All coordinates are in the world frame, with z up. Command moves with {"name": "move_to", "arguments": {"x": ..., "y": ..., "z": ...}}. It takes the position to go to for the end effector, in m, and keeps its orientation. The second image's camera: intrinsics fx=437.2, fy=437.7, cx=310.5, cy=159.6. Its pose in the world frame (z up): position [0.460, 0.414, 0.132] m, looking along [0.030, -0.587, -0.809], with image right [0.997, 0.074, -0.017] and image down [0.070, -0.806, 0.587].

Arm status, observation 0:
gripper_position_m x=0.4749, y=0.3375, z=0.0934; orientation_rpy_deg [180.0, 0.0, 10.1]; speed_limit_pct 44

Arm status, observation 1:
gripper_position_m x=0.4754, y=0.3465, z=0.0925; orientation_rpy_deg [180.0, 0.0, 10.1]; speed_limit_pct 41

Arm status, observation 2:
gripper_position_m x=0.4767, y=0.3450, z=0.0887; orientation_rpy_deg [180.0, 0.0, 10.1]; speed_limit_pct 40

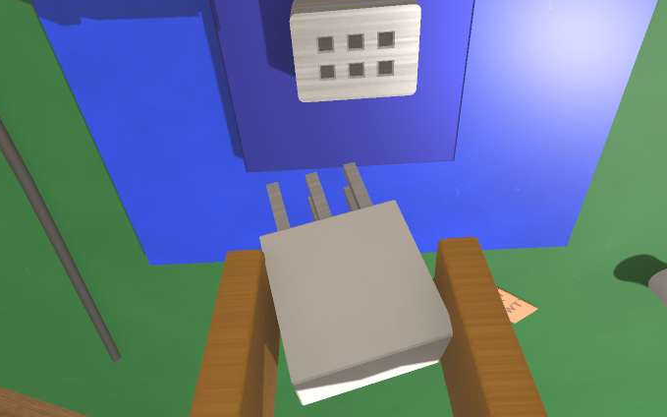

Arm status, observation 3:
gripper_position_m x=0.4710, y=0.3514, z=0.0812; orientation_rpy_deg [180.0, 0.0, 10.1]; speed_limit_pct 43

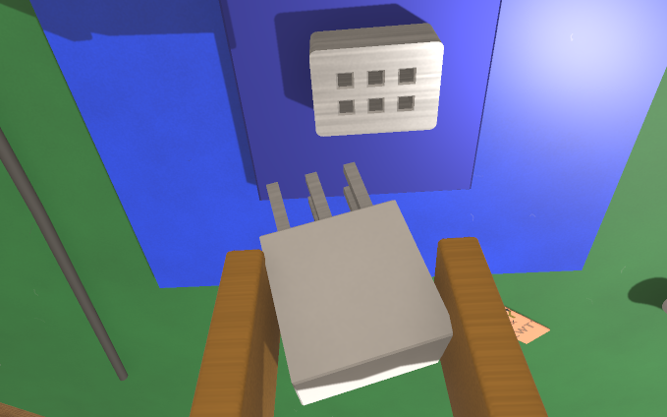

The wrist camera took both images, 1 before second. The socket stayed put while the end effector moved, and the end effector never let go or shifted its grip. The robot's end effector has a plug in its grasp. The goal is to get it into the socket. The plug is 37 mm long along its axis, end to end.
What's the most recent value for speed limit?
43%
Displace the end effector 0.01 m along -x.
{"name": "move_to", "arguments": {"x": 0.4610, "y": 0.3514, "z": 0.0812}}
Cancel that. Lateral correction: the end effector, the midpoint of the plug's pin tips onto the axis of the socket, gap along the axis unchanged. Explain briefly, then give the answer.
Now at x=0.4710, y=0.3514, z=0.0812
Move by x=0.0159, y=0.0061, z=0.0000
x: 0.4710 + 0.0159 = 0.4869
y: 0.3514 + 0.0061 = 0.3575
z: 0.0812 + 0.0000 = 0.0812
Answer: {"name": "move_to", "arguments": {"x": 0.4869, "y": 0.3575, "z": 0.0812}}
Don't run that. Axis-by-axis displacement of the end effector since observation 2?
x=-0.0057, y=0.0064, z=-0.0075
